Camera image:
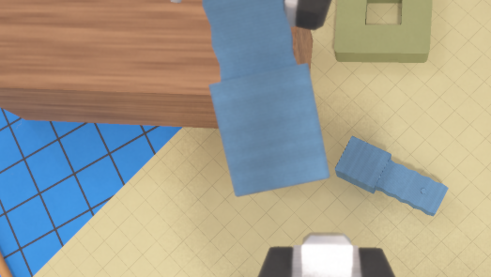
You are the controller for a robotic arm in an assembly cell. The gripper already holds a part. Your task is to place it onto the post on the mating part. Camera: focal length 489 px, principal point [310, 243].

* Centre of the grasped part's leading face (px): [284, 183]
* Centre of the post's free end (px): [326, 234]
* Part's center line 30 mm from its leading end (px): [252, 33]
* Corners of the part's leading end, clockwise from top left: [234, 197], [245, 188], [328, 171], [330, 178]
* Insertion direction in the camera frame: [-0.01, 0.97, 0.25]
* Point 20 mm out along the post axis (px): [328, 136]
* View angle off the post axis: 77°
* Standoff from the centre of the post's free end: 10.1 mm
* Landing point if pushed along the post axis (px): [284, 231]
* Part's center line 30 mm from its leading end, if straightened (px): [284, 29]
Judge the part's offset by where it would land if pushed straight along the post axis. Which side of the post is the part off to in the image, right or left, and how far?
Left, 8.9 mm
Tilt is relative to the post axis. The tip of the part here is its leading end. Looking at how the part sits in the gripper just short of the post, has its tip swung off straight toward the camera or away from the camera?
Its tip has swung 2° toward the camera.
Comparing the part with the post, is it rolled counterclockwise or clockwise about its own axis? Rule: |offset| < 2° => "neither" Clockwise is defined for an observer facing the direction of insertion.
neither
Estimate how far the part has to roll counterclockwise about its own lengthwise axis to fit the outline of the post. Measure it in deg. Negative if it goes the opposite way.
0
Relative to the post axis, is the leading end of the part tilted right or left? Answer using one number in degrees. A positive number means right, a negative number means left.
12
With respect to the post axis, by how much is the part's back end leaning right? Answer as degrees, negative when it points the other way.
-12
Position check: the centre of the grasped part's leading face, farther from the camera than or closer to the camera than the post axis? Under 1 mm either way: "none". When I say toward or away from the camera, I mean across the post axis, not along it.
Farther
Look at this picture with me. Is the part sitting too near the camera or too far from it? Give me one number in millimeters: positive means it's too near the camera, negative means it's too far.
-2.6 mm
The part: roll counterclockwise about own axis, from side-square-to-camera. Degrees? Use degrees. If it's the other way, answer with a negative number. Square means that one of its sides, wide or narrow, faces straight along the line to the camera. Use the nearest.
-5
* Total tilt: 12°
